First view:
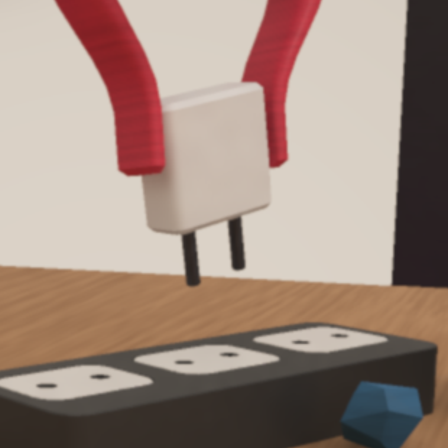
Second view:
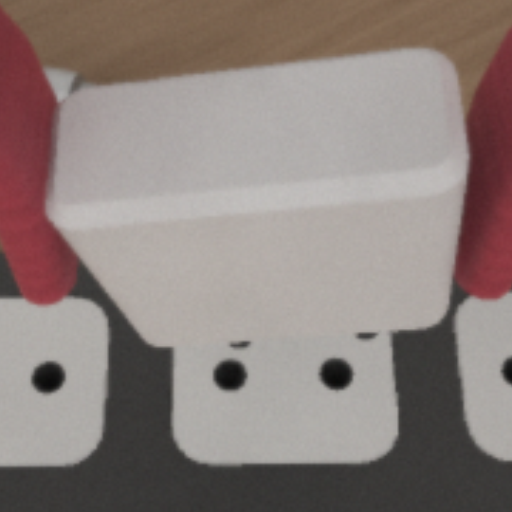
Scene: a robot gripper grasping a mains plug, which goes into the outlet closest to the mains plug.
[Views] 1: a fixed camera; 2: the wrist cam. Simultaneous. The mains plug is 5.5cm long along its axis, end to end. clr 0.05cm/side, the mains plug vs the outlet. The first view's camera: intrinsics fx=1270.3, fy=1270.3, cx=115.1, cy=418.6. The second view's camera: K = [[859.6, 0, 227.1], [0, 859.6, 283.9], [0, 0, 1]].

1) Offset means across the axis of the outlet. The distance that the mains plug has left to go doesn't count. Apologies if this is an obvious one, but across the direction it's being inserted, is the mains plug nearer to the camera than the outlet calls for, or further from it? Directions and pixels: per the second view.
nearer
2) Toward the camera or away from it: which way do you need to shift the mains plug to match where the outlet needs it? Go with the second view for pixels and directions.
Away
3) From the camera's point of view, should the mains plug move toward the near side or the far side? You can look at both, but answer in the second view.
Toward the far side.
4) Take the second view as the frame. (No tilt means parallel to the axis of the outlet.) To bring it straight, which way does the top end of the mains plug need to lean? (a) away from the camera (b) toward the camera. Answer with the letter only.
a
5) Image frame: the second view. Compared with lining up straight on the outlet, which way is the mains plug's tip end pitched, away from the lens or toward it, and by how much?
Away from the lens, 3°
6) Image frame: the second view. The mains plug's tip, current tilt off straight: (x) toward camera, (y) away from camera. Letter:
y
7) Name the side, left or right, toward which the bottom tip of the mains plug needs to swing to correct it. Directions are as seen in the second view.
left
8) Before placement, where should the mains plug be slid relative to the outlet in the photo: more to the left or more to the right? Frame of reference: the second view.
It should be slid more to the left.
